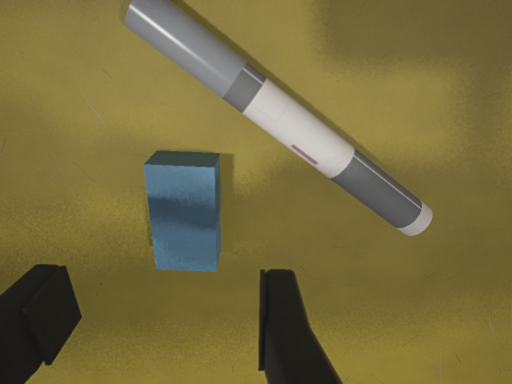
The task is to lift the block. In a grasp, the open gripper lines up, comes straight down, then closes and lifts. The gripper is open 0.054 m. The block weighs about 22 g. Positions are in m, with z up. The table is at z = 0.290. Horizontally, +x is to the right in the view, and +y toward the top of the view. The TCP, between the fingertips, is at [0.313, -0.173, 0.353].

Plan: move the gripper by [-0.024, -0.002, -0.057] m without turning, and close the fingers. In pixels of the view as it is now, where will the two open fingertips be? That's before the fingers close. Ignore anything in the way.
[89, 205] and [207, 207]

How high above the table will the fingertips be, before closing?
0.006 m

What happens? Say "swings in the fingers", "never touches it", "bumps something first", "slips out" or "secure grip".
bumps something first
